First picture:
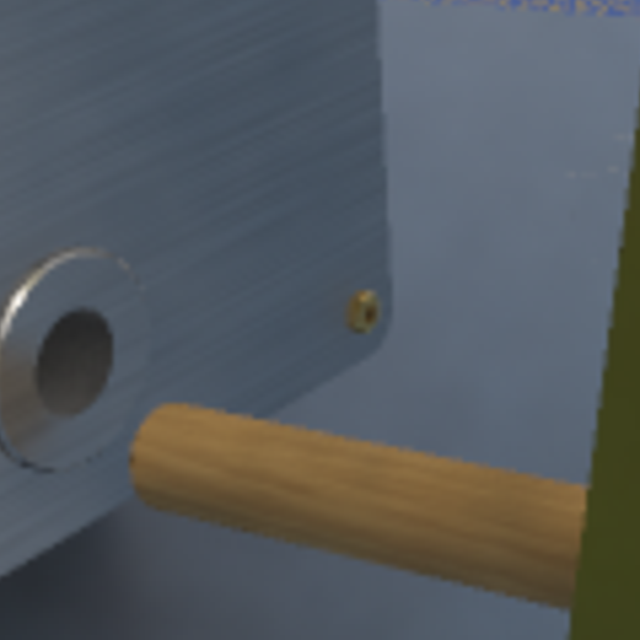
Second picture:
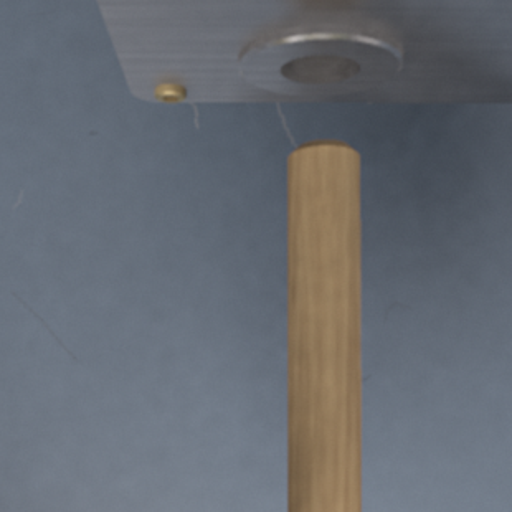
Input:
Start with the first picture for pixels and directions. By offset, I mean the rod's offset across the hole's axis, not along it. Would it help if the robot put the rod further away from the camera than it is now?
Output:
No
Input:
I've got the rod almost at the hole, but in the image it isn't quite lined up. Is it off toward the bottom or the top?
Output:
bottom
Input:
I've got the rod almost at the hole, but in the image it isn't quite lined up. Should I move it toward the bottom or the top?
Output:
top
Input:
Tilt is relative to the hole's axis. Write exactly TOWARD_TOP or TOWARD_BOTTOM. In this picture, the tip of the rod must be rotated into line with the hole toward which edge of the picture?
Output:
TOWARD_TOP
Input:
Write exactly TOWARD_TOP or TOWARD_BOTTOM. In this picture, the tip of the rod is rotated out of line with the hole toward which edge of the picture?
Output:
TOWARD_BOTTOM
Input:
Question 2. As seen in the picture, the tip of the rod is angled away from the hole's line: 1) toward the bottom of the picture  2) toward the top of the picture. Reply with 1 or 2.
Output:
1
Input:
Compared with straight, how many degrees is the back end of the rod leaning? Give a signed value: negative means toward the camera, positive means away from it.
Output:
-3.1°
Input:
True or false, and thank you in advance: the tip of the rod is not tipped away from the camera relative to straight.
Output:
False
